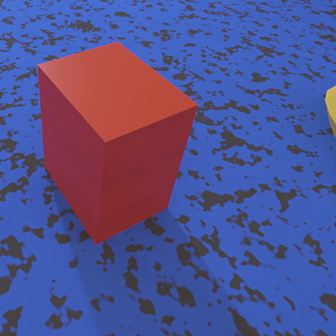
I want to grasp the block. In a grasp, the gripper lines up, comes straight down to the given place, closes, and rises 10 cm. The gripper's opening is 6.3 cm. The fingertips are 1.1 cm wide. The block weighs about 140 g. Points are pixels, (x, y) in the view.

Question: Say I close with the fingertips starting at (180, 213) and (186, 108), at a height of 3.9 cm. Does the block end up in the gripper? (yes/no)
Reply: no
